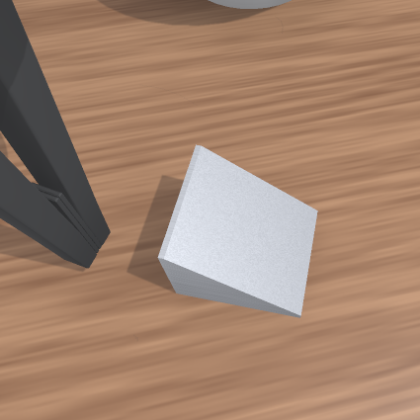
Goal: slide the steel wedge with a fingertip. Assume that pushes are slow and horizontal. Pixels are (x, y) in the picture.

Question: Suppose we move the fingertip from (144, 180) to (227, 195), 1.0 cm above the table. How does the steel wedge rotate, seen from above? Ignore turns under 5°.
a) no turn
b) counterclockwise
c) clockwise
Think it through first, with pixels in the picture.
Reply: In the picture, it goes mostly right.
The center of mass is at (231, 235).
The push's line passes above the center of mass.
Pushing right, above the center of mass, turns it clockwise.
Answer: c
